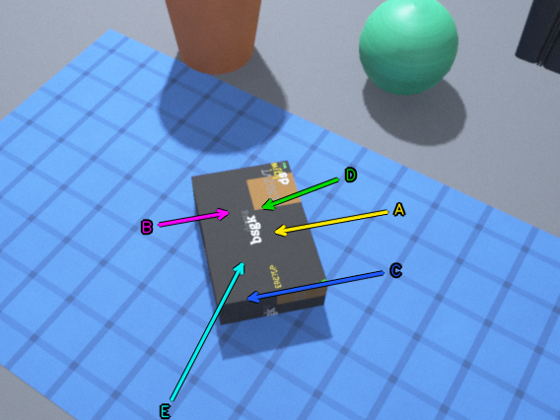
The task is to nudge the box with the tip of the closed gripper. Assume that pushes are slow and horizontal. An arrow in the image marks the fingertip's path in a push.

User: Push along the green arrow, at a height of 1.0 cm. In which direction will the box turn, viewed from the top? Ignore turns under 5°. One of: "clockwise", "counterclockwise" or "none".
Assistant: counterclockwise
